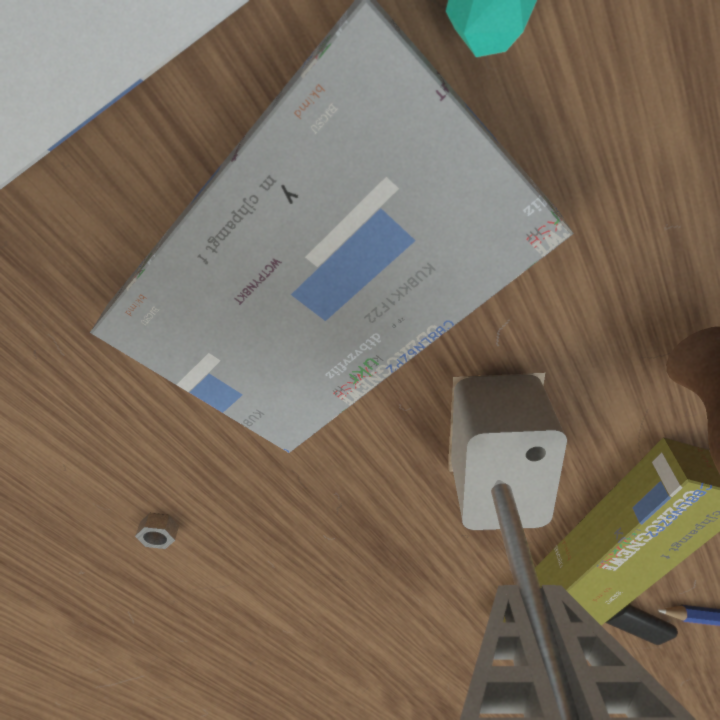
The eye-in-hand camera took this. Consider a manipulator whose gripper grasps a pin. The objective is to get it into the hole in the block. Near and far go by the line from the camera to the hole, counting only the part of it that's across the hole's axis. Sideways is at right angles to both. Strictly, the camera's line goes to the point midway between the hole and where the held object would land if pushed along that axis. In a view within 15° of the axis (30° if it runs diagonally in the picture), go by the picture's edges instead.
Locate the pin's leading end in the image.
[498, 481]
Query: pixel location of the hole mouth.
[535, 454]
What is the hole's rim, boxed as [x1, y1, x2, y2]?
[525, 446, 546, 461]
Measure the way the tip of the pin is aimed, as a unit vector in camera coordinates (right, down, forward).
[0.00, -0.56, 0.83]
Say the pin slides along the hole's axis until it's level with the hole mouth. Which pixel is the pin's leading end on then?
[490, 452]
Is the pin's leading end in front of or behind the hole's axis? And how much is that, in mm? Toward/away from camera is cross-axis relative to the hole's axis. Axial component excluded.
In front, 5.1 mm
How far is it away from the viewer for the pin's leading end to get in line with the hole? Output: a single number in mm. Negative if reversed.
5.1
